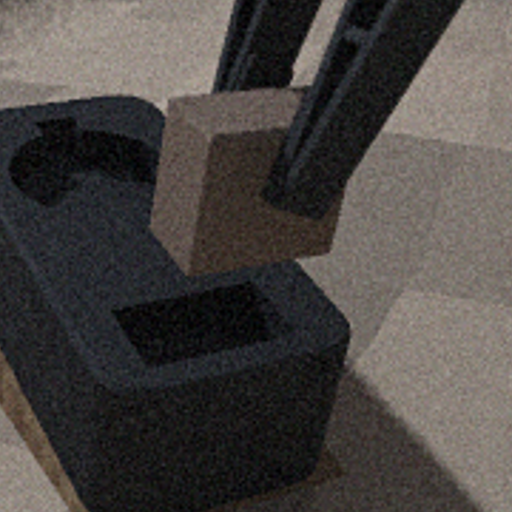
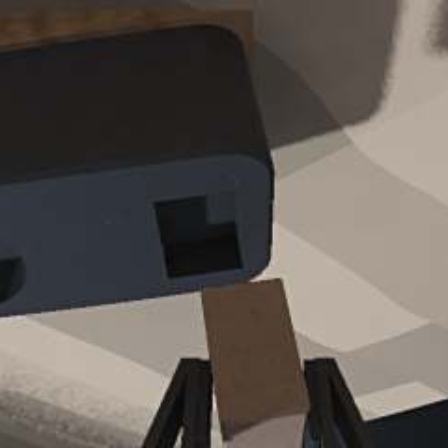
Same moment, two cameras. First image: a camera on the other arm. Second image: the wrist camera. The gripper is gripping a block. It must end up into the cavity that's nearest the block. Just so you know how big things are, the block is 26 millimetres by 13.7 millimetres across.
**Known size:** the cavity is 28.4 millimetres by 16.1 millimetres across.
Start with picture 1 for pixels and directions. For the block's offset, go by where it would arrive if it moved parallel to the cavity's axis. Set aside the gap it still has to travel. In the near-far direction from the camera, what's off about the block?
It's too near the camera.

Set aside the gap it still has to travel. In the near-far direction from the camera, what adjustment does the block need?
Move it farther from the camera.

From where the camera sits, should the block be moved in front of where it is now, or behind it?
behind

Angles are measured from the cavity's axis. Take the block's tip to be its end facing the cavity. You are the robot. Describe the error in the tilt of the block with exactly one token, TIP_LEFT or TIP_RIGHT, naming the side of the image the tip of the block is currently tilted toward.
TIP_LEFT

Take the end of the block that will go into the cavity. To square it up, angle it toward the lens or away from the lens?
Away from the lens

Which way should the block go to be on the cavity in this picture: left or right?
left
